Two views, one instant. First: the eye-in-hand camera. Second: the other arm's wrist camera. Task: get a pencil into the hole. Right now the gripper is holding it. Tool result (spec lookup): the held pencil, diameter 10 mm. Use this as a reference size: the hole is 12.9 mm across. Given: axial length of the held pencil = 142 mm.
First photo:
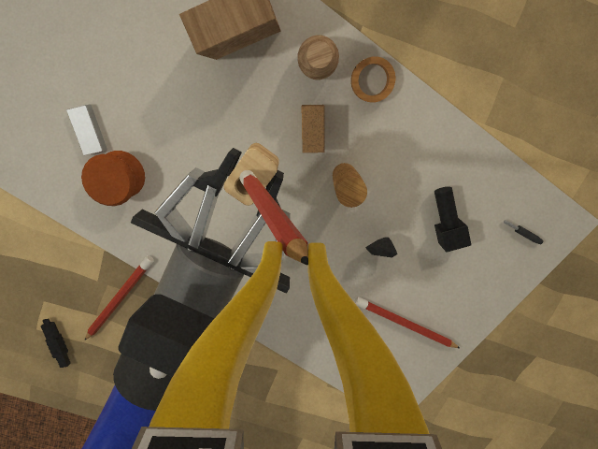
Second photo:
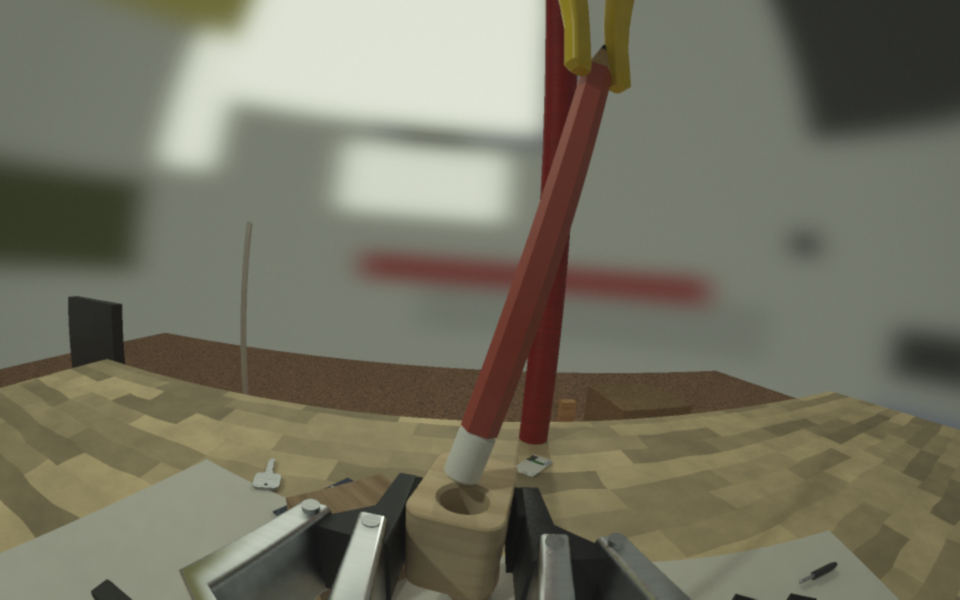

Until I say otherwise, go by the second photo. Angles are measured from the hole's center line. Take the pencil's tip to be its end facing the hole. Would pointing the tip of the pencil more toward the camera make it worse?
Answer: Yes

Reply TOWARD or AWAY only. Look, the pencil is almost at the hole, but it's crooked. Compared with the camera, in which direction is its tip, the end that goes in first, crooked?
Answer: TOWARD

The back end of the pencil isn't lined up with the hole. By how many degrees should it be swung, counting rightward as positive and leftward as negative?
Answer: -14°

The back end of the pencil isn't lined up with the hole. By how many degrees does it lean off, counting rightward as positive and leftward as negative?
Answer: +14°

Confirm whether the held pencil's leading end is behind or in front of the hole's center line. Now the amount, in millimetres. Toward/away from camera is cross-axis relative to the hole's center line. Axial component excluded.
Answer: Behind, 6.6 mm

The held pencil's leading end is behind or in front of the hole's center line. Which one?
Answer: Behind

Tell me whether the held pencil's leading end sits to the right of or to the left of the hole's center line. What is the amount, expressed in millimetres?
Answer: Left, 1.8 mm
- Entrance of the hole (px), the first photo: [245, 186]
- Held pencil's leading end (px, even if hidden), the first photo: [246, 177]
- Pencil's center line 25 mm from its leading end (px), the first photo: [253, 185]
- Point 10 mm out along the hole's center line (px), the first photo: [243, 189]
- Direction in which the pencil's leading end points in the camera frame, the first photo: [-0.27, -0.32, 0.91]
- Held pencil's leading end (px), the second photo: [460, 477]
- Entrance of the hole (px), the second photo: [465, 497]
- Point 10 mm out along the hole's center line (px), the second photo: [469, 464]
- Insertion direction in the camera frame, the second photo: [-0.10, 0.99, 0.03]
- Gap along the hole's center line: 2.0 mm
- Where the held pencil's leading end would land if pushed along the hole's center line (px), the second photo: [459, 483]
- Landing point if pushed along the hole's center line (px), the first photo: [247, 176]

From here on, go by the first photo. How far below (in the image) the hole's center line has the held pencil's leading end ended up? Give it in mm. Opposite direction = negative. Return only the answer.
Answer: -6.7

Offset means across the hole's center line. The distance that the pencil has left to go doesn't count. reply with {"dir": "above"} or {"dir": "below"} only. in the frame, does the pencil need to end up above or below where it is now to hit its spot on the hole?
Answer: {"dir": "below"}
